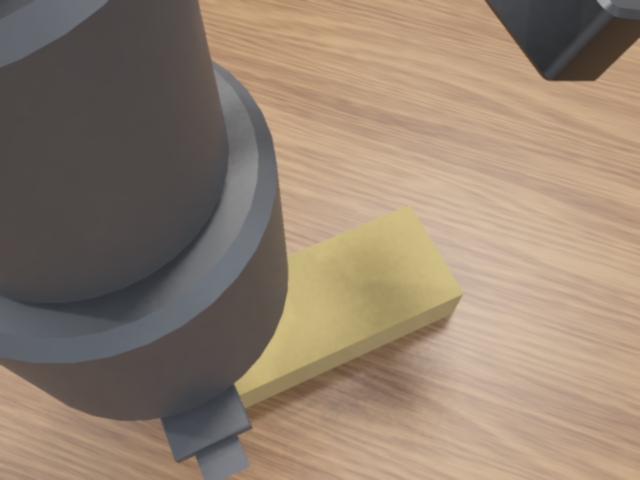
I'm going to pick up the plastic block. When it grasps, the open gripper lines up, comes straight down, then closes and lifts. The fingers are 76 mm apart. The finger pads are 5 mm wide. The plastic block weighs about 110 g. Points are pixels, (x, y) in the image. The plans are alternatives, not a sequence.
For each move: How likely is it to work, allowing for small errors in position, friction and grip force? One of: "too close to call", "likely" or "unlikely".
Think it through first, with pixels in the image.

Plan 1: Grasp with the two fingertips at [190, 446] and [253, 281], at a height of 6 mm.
Way in: clear.
The fingers overlap it by 18 mm from their tips.
They meet a corner or a slope.
That's too steep for friction to hold.
Answer: unlikely

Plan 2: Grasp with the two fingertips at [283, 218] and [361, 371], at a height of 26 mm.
Way in: clear.
Between the pads: nothing. They close 2 mm short of it.
Answer: unlikely

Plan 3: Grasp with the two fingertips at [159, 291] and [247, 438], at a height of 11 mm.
Way in: clear.
The fingers overlap it by 13 mm from their tips.
They only catch its edge, so the first finger pushes it aside.
Answer: unlikely

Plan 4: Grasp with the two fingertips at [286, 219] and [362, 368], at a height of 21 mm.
Way in: clear.
The fingers overlap it by 3 mm from their tips.
Width at the pads: 47 mm
Once gripped, the pads press on it head-on.
Weight: about 110 g
Center of mass: [322, 306], 2 mm horizontally from the middle of where it's gripped
The pads can hold that.
Answer: likely

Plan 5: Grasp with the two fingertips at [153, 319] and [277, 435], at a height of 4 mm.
Way in: clear.
The fingers overlap it by 20 mm from their tips.
They meet a corner or a slope.
That's too steep for friction to hold.
Answer: unlikely

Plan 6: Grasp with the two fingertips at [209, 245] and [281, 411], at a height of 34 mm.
Way in: clear.
Between the pads: nothing. They close 10 mm short of it.
Answer: unlikely
